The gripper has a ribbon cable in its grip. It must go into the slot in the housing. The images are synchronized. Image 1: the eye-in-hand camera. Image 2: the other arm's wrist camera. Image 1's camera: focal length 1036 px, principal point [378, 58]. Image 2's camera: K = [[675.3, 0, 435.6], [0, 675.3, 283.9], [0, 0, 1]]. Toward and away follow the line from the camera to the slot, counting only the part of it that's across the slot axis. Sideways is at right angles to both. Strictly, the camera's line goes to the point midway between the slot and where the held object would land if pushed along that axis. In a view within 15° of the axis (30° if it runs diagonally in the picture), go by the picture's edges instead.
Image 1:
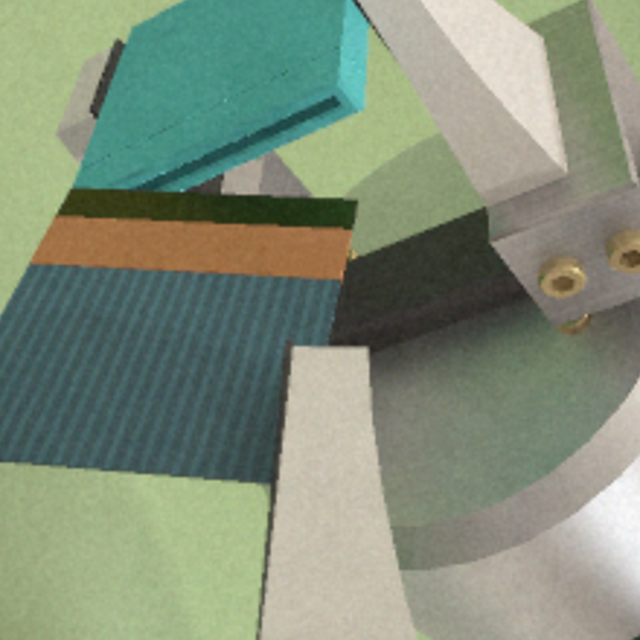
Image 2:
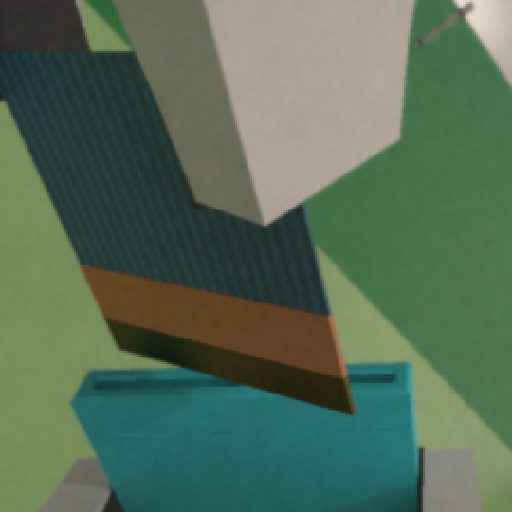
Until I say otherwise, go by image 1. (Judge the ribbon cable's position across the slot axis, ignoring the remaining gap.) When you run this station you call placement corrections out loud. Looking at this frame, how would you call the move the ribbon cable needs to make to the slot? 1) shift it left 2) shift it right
1
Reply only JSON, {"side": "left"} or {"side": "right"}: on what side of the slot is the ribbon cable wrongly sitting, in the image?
{"side": "right"}
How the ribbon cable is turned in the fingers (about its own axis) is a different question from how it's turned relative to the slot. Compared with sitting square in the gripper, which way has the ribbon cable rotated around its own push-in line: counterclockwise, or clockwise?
It has rotated counterclockwise, by 5 degrees.
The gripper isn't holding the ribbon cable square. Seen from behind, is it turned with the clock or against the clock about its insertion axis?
It's turned against the clock.
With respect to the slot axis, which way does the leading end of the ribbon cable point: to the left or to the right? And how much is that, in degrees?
7 degrees right
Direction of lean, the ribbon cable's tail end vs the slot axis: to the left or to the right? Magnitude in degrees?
7 degrees left
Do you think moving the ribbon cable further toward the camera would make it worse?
No
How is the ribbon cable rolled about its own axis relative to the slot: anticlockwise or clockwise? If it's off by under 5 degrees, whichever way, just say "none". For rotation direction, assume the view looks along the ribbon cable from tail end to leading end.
clockwise
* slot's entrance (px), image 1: [208, 161]
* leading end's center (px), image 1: [212, 195]
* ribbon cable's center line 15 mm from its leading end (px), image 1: [164, 317]
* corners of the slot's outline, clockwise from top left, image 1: [87, 210], [332, 98], [340, 107], [95, 218]
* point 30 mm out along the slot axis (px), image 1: [144, 440]
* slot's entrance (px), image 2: [243, 379]
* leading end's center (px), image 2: [225, 377]
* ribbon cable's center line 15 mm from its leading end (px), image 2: [173, 233]
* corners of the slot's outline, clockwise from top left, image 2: [97, 378], [394, 371], [393, 380], [92, 387]
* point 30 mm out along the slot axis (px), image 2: [157, 71]
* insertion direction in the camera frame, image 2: [0.03, 0.80, 0.60]
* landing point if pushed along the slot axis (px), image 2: [231, 395]
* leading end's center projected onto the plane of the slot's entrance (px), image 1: [215, 178]
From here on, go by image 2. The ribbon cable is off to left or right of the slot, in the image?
Left
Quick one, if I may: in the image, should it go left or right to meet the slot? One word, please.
right
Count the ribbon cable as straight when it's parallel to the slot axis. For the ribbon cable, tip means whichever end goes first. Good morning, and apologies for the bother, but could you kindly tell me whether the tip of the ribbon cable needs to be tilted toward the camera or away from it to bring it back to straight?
Away
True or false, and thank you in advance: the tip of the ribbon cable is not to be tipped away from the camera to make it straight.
False
